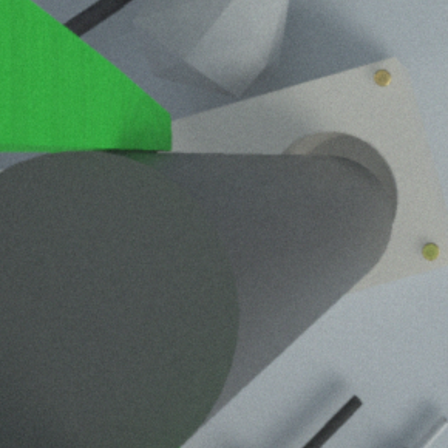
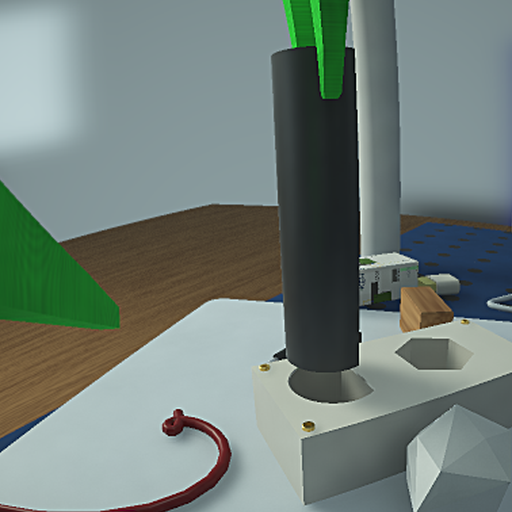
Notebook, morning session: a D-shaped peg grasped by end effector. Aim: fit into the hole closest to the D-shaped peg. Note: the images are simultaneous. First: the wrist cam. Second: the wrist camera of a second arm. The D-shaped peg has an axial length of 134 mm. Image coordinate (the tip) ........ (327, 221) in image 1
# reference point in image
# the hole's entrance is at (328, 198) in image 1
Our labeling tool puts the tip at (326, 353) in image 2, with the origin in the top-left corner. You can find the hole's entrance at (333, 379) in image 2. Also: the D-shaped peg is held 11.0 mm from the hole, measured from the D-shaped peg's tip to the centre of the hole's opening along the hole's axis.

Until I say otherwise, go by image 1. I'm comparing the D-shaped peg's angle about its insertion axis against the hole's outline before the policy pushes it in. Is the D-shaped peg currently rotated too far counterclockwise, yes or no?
No.
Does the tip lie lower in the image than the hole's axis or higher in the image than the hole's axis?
Lower
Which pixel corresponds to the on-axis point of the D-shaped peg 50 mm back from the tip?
(279, 239)
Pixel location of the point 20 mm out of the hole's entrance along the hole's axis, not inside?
(313, 202)
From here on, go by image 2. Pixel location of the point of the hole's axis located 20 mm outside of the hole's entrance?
(333, 340)
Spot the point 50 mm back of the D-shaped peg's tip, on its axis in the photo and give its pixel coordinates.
(324, 249)
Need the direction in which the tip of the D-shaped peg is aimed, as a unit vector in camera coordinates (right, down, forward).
[0.04, 0.93, 0.37]
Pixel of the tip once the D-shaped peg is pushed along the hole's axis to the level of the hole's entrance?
(327, 373)
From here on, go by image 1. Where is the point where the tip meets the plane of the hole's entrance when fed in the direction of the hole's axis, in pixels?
(335, 218)
